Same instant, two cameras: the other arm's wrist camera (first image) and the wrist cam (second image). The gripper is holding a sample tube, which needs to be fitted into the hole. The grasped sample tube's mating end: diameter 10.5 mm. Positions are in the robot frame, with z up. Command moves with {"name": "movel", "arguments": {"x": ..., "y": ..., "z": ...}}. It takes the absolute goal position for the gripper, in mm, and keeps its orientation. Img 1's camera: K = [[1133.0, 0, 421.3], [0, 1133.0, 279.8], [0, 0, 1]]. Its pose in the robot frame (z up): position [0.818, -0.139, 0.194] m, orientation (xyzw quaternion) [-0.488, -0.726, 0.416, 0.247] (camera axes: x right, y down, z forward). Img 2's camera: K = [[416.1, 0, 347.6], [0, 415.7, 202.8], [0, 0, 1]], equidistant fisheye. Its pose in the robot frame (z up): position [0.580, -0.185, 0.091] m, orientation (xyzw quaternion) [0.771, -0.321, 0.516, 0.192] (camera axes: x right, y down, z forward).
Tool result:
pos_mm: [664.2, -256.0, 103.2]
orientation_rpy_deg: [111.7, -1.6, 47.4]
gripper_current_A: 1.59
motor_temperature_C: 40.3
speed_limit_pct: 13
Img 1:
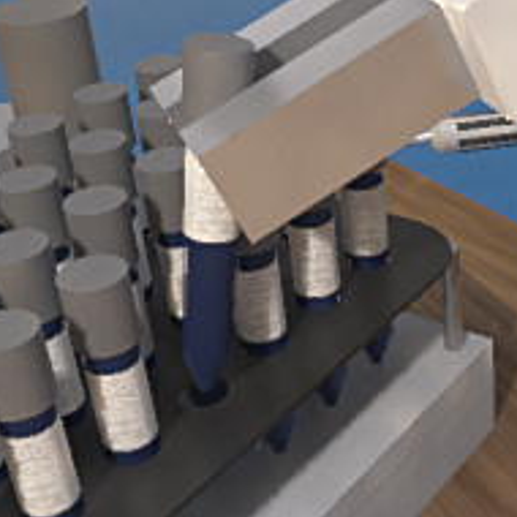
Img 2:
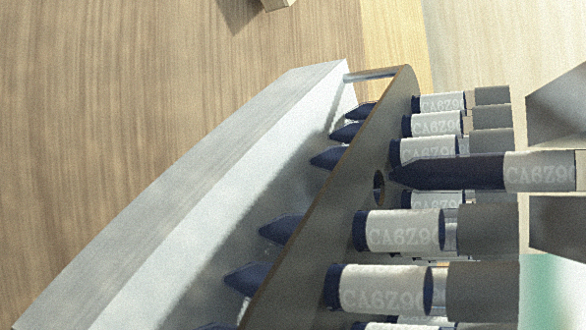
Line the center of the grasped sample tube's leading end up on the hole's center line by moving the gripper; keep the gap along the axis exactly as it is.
{"name": "movel", "arguments": {"x": 662.2, "y": -258.7, "z": 103.2}}

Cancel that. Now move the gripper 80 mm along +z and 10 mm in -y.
{"name": "movel", "arguments": {"x": 664.2, "y": -266.0, "z": 183.2}}
